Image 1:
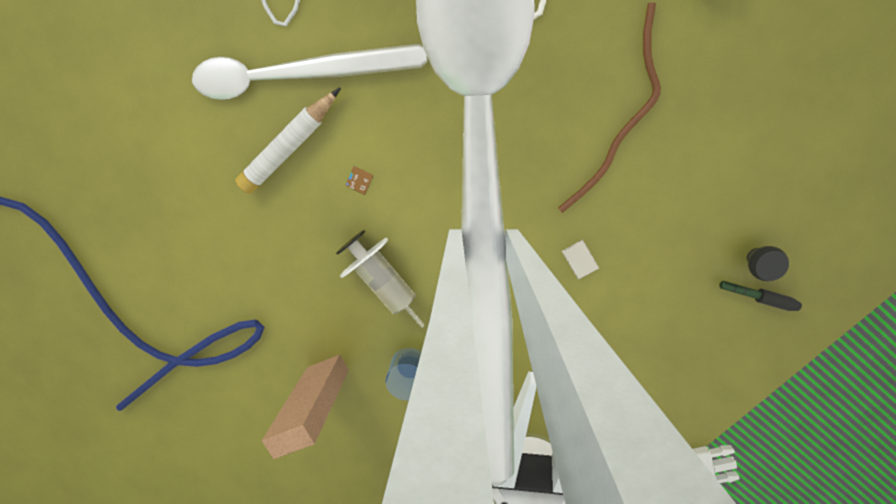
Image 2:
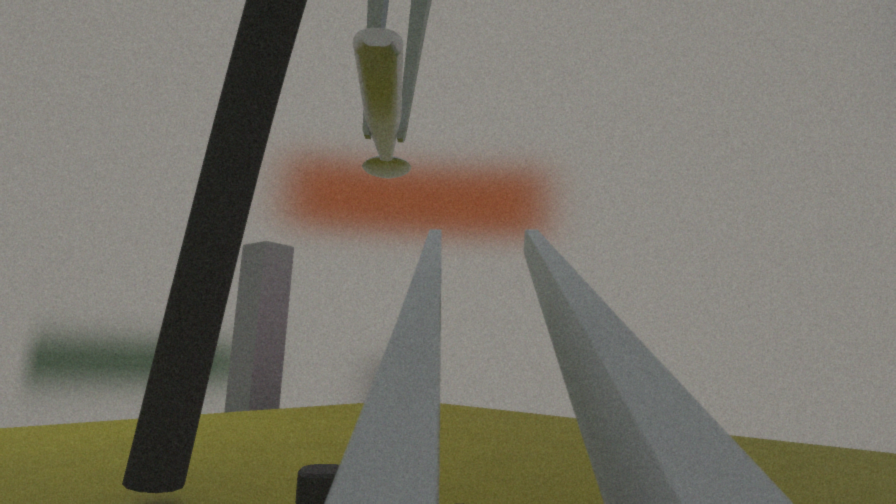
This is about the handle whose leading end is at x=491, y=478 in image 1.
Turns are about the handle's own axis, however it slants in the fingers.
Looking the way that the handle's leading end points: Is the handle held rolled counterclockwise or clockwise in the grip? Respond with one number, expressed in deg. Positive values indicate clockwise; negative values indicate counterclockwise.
6

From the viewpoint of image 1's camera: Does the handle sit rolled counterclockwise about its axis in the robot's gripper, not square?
no

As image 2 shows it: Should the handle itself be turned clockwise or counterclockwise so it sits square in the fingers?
clockwise

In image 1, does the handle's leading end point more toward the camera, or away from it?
away

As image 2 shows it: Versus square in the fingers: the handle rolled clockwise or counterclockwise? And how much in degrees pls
counterclockwise, 6°
